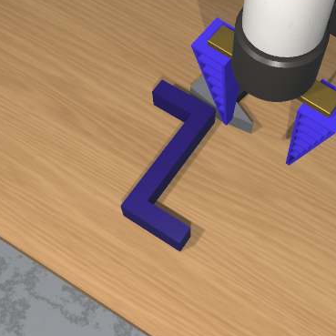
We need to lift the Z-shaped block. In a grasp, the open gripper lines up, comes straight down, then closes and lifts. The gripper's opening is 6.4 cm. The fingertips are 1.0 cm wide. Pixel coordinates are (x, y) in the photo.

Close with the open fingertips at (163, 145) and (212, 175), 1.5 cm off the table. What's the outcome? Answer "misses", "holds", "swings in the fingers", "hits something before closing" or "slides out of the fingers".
holds
